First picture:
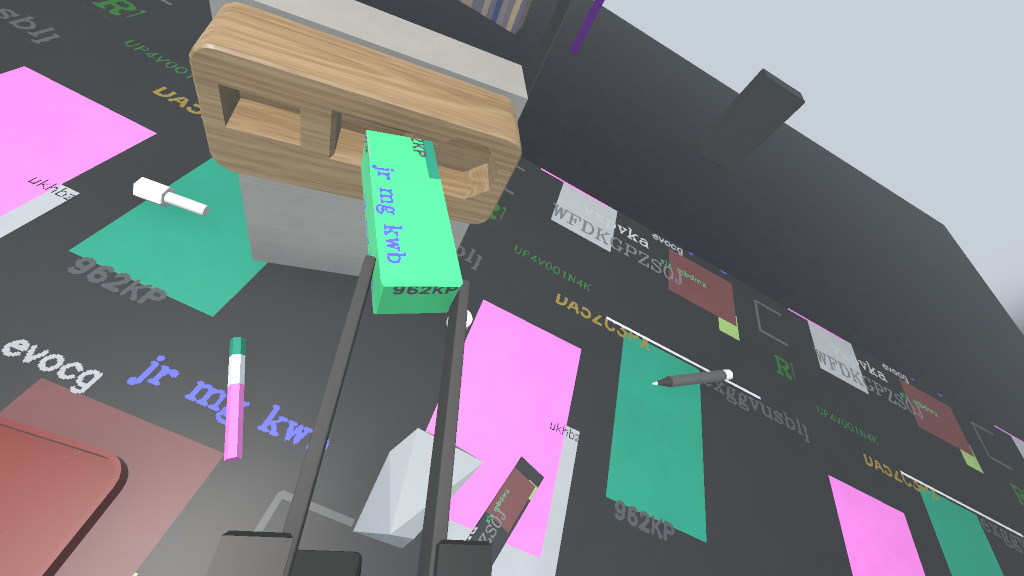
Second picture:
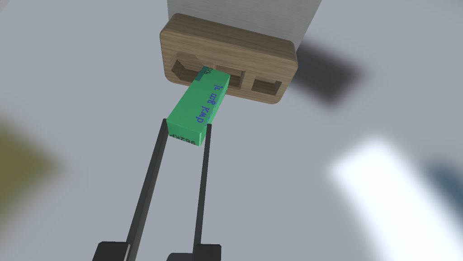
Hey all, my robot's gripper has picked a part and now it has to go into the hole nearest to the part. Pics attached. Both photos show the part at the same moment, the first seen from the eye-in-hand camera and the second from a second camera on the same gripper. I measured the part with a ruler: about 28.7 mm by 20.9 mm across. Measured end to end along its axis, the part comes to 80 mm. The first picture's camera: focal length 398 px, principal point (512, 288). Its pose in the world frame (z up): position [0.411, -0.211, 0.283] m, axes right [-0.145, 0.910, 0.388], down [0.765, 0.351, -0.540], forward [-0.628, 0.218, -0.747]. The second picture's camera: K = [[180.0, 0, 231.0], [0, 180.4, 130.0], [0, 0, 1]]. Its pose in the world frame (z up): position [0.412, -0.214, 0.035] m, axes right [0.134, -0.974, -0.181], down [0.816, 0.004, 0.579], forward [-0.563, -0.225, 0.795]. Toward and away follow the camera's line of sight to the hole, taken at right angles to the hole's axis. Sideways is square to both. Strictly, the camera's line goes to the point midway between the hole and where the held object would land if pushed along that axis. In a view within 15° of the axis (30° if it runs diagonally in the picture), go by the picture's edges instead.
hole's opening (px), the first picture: (370, 146)
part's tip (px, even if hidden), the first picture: (396, 153)
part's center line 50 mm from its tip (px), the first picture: (408, 237)
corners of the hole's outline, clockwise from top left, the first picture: (336, 115), (408, 135), (399, 172), (333, 156)
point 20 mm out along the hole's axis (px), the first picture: (365, 175)
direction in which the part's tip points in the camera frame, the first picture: [-0.24, -0.84, 0.48]
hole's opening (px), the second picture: (227, 77)
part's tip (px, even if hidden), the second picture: (216, 78)
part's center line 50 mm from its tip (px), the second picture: (198, 109)
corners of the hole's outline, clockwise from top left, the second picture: (214, 65), (243, 71), (238, 88), (212, 82)
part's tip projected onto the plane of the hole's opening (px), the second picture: (216, 76)
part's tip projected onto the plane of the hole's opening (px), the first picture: (396, 149)

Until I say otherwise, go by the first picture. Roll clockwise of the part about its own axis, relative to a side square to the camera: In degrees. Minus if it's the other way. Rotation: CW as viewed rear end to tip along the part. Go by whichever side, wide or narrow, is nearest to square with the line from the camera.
16

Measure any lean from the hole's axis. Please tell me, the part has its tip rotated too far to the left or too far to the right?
Too far to the left.

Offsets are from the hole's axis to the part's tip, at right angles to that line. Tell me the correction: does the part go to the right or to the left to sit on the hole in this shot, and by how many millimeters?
To the left, 11 millimeters

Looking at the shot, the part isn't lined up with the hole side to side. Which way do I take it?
Left

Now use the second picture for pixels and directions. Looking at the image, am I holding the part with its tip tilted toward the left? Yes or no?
No

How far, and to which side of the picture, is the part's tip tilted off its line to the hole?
10° to the right
